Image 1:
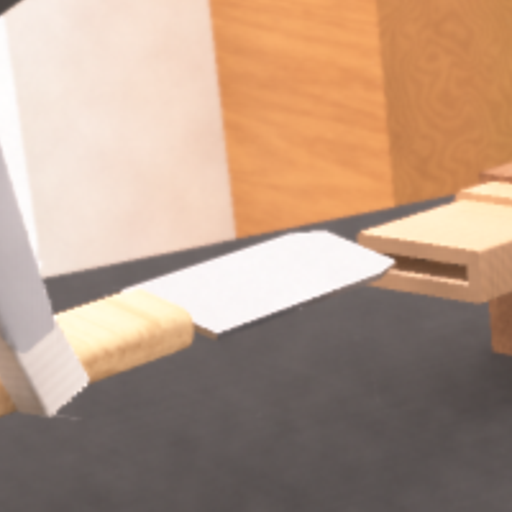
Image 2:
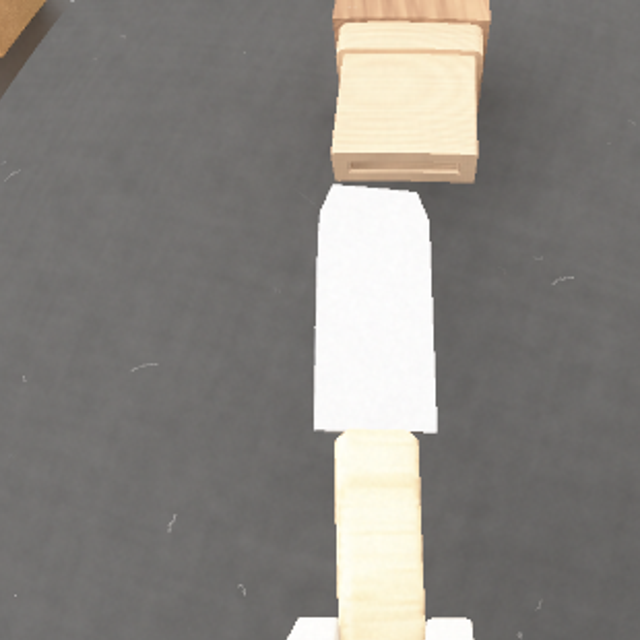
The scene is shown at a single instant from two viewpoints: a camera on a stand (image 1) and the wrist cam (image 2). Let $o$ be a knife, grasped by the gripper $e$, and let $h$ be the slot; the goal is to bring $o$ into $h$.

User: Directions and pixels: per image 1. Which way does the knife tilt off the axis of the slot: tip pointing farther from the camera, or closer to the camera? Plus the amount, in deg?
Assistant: Farther, 3°

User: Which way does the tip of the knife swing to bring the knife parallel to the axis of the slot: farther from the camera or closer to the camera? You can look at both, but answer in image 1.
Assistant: Closer

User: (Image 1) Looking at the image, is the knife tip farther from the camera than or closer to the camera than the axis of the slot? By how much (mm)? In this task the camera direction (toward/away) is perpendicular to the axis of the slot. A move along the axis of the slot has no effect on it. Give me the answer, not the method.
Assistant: Farther, 3.6 mm

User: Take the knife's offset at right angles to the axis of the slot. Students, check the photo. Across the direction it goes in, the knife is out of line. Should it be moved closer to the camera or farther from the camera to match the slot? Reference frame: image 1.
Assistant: Closer

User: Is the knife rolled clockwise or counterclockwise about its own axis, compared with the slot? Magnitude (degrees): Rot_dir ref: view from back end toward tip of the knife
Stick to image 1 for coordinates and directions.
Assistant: Clockwise, 13°

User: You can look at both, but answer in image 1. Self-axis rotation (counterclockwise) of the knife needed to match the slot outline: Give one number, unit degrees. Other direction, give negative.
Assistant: 13

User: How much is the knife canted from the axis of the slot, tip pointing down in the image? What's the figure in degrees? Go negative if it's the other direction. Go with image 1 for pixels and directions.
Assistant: -1

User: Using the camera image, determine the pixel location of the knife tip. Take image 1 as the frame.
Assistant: (359, 247)

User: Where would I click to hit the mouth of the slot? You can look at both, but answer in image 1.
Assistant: (419, 267)

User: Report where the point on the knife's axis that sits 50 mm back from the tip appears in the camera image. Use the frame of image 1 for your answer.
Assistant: (192, 306)

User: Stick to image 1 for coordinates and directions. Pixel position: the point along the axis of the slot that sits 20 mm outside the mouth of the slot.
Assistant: (355, 289)

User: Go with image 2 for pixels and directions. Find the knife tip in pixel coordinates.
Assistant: (374, 189)

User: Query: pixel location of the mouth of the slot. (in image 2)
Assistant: (404, 167)

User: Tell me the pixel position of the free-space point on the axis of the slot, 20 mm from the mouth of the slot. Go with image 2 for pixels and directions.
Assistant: (401, 236)

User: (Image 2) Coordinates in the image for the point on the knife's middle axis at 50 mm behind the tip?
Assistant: (375, 400)

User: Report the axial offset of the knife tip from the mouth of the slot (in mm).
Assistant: 11.1 mm

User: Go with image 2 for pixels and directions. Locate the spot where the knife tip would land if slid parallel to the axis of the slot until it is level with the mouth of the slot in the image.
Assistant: (377, 151)

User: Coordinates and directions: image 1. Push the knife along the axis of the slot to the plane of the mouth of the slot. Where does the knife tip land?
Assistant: (395, 236)
